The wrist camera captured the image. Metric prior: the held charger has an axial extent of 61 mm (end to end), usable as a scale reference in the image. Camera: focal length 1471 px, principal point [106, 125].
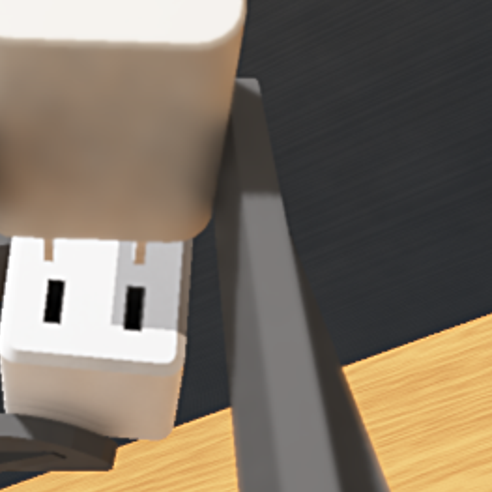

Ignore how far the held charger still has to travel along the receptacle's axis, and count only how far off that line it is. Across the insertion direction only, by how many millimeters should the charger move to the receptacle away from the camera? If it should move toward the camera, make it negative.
+3.0 mm
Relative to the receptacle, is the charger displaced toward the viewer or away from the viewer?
Toward the viewer
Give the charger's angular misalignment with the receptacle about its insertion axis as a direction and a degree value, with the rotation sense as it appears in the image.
anticlockwise 4 deg
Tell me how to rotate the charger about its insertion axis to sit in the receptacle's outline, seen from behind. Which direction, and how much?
Clockwise, 4 degrees
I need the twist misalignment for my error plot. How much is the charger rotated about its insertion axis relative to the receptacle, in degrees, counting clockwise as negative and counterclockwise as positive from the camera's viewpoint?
4°
